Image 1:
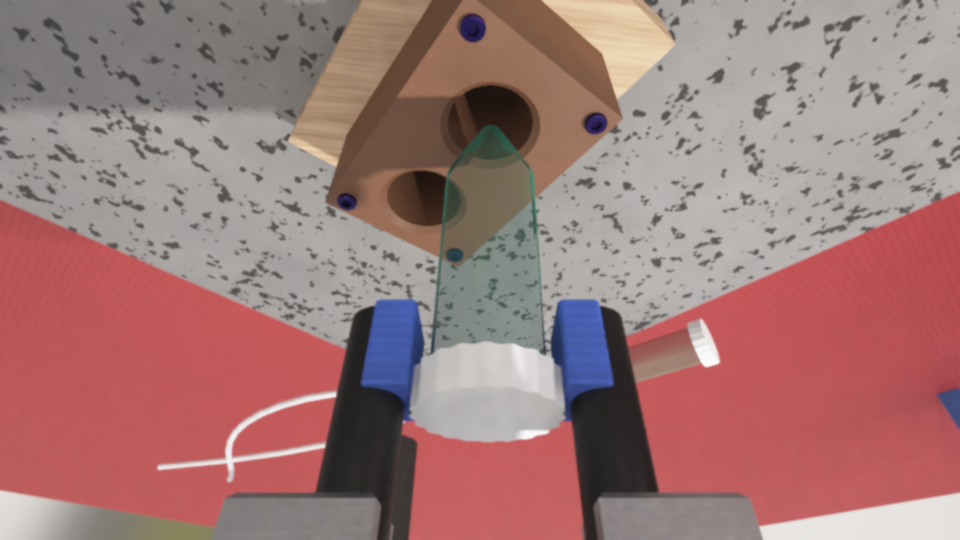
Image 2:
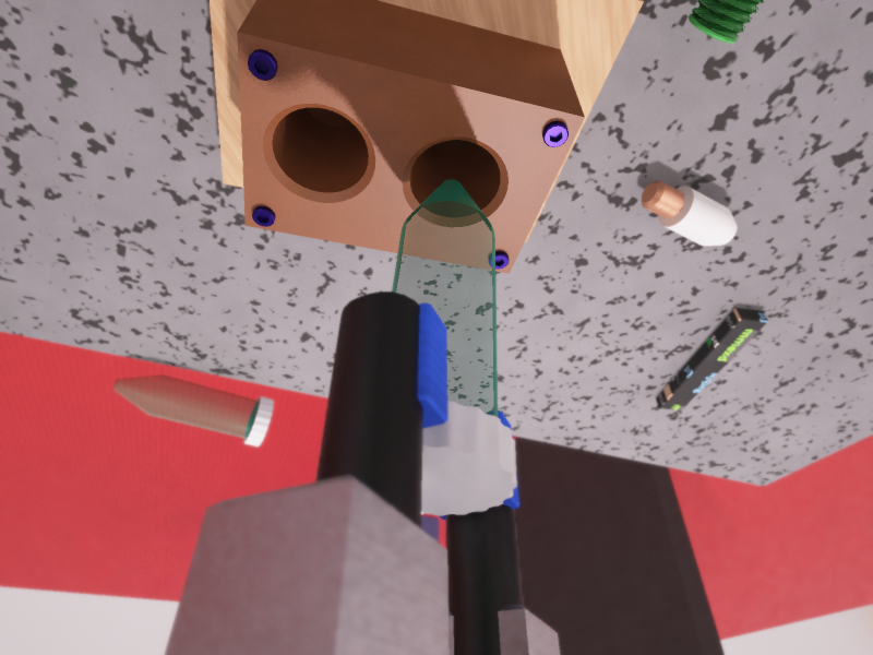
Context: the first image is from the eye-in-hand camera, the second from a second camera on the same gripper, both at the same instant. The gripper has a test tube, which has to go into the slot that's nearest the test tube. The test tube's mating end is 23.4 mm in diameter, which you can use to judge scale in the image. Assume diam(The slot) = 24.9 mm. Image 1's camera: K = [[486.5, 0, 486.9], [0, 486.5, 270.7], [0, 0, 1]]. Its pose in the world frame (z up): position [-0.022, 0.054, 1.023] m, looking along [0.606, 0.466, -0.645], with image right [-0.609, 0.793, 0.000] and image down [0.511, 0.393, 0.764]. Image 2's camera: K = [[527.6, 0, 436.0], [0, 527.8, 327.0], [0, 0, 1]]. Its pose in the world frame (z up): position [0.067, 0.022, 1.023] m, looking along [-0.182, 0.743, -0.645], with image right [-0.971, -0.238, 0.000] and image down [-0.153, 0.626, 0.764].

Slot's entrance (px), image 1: (490, 128)
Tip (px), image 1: (490, 133)
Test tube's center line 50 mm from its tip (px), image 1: (489, 270)
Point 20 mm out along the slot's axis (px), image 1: (490, 172)
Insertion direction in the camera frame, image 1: [0.00, -0.76, 0.64]
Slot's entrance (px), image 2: (455, 185)
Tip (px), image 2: (451, 188)
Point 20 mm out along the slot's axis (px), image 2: (457, 233)
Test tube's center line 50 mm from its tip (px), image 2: (441, 330)
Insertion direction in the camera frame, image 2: [0.00, -0.76, 0.64]
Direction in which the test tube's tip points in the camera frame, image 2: [0.06, -0.77, 0.63]
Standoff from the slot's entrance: 0.03 cm
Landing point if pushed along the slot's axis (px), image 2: (451, 187)
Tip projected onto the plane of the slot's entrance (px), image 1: (490, 132)
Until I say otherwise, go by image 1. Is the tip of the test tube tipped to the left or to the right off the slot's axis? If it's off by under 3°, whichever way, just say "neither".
neither
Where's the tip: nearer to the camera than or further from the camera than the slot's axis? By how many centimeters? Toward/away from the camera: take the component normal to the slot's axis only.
Further, 0.13 cm
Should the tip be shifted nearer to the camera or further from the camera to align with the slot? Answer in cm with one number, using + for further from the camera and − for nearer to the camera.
-0.13
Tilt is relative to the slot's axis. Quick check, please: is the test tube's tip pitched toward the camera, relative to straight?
Yes
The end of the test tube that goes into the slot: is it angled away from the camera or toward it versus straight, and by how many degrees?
Toward the camera, 3°
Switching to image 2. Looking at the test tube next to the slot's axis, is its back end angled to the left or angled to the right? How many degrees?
Left, 3°
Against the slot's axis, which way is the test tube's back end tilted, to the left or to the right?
Left
